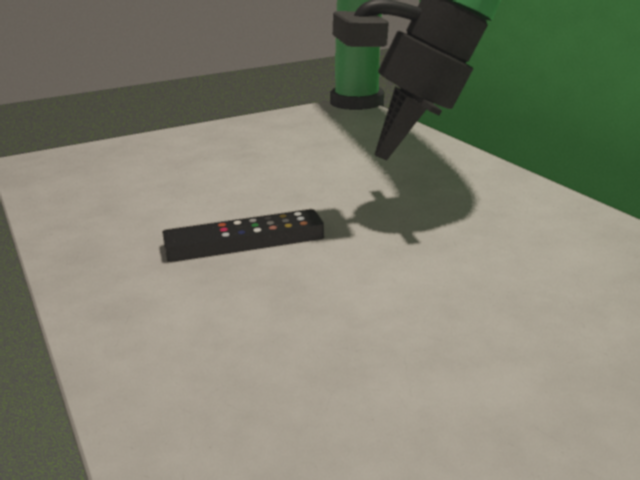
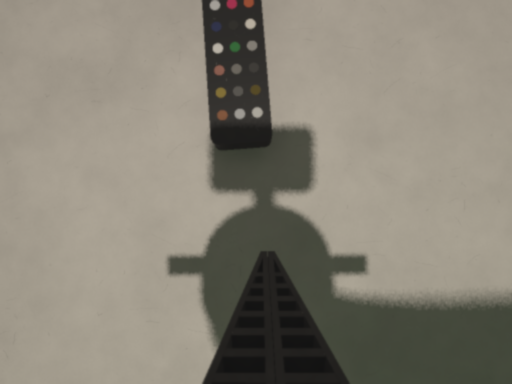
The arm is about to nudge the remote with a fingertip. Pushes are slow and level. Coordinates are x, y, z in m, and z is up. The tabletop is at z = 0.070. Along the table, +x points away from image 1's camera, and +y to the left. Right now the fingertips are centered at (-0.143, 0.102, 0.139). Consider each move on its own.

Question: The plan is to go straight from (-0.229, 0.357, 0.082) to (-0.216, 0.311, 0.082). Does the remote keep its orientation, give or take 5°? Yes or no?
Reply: Yes

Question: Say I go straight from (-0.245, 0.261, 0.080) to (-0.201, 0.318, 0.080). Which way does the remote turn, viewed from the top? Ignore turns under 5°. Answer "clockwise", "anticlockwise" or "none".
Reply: clockwise

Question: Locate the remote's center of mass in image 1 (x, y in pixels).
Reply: (244, 234)

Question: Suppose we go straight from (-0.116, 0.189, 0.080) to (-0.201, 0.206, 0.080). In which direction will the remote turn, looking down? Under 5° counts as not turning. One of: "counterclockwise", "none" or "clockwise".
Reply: clockwise

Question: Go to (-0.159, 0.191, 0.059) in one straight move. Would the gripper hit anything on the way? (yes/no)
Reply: yes

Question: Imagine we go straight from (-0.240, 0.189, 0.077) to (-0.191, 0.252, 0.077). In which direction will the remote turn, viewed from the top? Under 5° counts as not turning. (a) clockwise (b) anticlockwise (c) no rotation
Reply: c

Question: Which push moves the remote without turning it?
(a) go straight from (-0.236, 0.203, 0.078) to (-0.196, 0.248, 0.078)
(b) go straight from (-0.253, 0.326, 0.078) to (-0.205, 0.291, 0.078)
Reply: (a)

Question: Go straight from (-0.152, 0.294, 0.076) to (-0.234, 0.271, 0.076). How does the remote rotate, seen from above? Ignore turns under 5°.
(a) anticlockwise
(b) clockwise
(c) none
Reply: a

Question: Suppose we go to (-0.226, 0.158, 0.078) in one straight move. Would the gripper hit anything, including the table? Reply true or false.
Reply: false

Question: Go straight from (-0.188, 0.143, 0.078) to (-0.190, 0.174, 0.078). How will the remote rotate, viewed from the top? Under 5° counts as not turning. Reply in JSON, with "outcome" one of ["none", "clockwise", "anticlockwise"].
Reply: {"outcome": "none"}

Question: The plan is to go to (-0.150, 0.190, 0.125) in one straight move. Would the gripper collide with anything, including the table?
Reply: No

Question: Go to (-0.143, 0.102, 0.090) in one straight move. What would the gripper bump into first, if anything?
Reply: Nothing

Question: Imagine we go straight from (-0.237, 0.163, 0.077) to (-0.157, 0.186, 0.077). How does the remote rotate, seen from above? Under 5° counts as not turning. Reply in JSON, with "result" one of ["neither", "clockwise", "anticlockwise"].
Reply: {"result": "anticlockwise"}

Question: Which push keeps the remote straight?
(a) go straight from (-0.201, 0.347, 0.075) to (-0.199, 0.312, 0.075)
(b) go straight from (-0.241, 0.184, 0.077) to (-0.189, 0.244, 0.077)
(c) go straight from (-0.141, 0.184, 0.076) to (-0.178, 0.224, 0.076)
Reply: (a)

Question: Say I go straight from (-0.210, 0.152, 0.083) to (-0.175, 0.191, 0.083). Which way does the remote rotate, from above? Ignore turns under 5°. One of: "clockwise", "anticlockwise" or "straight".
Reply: anticlockwise

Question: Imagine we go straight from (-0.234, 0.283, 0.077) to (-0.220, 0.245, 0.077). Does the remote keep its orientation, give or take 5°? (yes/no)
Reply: yes
